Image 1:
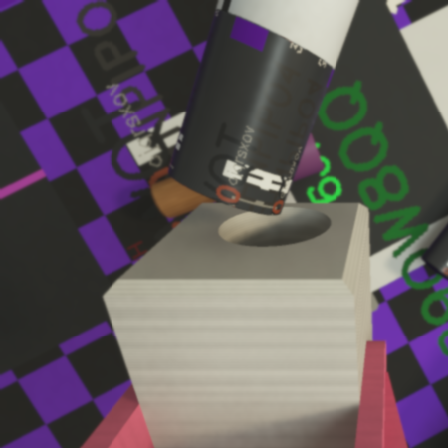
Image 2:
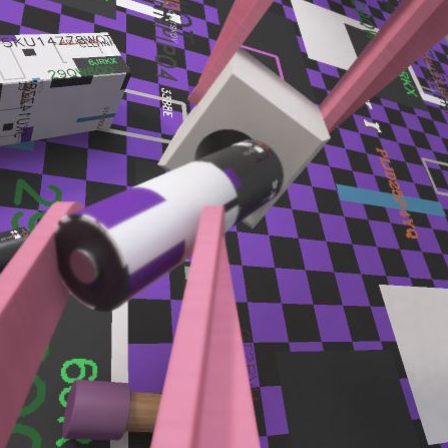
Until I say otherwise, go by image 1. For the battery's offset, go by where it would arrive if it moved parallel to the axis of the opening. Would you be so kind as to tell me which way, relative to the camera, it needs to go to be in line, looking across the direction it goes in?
Away from the camera
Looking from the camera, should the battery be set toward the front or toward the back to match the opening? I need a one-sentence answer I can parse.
It should be set toward the back.
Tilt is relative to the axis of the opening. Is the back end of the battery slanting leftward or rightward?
It slants rightward.
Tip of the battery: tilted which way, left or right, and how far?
26° to the left
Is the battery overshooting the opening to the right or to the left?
left
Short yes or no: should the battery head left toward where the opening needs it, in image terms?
No
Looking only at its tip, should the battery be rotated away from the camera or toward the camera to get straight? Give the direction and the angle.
Away from the camera, 5°
